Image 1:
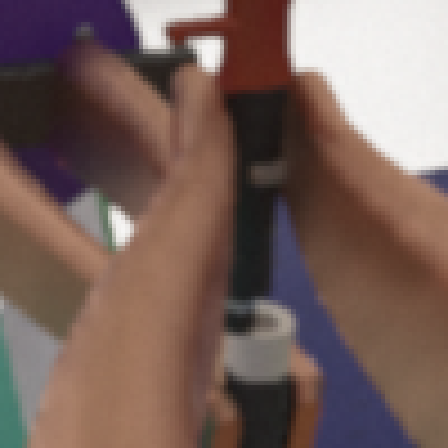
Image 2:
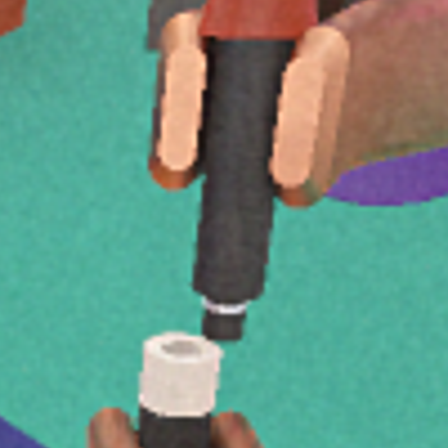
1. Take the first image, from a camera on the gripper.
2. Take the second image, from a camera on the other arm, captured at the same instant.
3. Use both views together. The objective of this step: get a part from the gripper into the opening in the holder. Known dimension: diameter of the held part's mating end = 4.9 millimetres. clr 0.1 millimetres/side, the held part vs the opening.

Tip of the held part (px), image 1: (237, 327)
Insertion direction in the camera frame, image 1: [-0.02, 0.93, 0.38]
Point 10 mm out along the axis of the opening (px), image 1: (266, 253)
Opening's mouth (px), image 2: (182, 348)
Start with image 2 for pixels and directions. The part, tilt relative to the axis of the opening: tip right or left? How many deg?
Right, 0.8 degrees
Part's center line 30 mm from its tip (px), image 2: (253, 67)
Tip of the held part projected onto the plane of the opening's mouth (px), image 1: (237, 334)
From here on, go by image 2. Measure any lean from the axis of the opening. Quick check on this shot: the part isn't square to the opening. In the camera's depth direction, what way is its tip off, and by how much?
Away from the camera, 3.1°
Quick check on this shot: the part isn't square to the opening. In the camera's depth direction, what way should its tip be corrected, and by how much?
Toward the camera, 3.1°
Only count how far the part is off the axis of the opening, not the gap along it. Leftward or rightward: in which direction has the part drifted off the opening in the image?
Rightward
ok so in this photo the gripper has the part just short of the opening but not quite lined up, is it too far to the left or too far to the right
too far to the right
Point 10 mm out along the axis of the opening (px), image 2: (192, 264)
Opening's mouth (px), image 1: (260, 319)
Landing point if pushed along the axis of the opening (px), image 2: (220, 343)
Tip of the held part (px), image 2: (221, 335)
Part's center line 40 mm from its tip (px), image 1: (257, 27)
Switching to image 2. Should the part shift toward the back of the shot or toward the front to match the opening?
Toward the front
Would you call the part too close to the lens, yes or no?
No
